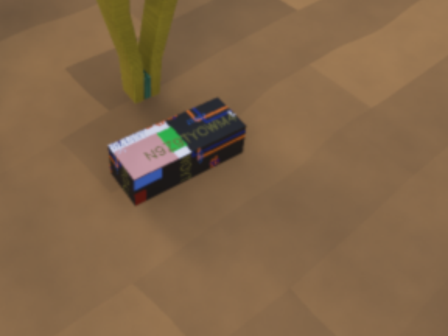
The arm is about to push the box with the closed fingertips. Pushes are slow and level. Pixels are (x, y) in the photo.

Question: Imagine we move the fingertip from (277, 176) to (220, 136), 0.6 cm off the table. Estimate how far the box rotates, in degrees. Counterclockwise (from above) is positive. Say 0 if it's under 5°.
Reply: 25
